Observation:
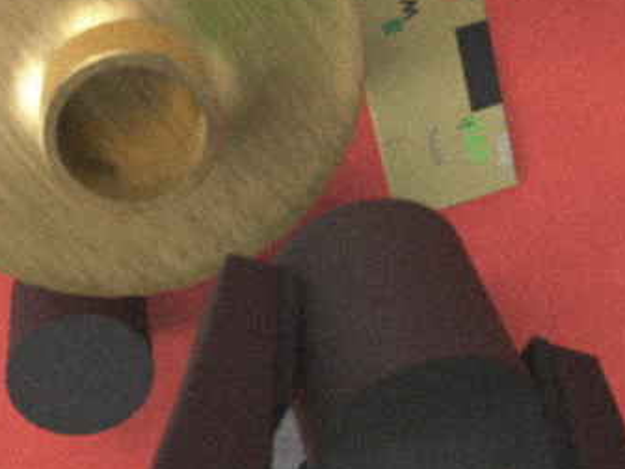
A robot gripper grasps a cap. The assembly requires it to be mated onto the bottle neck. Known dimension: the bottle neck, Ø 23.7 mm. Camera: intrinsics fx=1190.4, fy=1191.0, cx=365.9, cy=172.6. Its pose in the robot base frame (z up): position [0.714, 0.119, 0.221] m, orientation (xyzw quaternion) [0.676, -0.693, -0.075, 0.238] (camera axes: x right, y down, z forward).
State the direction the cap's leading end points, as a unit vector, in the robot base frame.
[0.20, 0.05, -0.98]
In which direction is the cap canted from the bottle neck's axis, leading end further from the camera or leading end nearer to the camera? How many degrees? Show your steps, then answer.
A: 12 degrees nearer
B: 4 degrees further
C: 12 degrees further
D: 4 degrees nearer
If it were straight, the cap would be seen about 33° from end-on
It's seen about 45° from end-on
Its tail end leans 45 - 33 = 12° further from the camera, so its leading end points nearer to the camera
Answer: A
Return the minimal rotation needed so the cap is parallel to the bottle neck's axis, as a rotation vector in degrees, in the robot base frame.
[-3, 12, 0]
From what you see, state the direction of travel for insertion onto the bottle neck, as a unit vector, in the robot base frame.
[0.00, 0.00, -1.00]
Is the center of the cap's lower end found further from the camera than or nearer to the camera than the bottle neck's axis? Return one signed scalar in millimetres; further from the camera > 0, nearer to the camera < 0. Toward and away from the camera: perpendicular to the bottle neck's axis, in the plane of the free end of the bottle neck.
+23.0
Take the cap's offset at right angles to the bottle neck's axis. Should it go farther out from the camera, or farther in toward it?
Farther in toward the camera, 23.0 mm.
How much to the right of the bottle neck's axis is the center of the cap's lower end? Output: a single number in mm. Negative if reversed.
+23.4
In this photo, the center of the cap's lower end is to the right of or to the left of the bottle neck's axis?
Right
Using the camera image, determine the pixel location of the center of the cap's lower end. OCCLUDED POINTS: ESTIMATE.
x=364, y=279
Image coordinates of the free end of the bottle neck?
x=131, y=135
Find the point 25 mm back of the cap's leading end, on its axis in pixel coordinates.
x=420, y=422
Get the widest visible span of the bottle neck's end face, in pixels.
176 px
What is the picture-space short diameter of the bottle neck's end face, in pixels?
158 px
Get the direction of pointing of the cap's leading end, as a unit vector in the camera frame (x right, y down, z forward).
[-0.26, -0.60, 0.76]
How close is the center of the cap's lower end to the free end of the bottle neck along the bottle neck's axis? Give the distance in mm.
14.6 mm
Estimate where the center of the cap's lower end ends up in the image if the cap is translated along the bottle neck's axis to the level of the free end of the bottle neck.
x=341, y=227
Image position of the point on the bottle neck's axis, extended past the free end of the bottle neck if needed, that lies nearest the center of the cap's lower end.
x=138, y=183
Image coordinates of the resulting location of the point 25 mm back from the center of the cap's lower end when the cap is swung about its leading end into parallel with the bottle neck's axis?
x=413, y=390
